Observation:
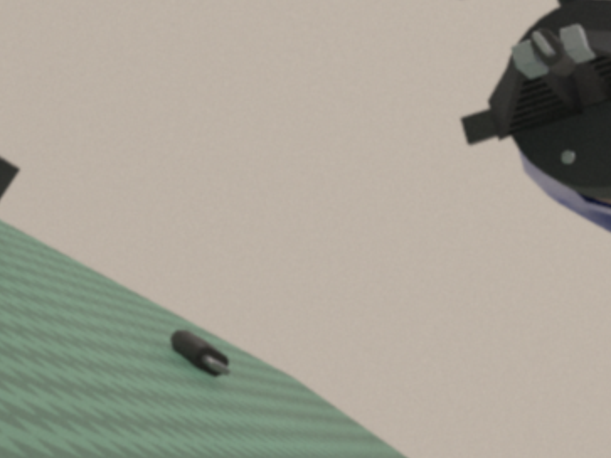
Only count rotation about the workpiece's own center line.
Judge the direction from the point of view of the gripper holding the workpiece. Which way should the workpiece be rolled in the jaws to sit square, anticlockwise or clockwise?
Anticlockwise

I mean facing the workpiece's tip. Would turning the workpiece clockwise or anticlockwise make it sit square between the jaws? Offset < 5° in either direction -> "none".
Clockwise
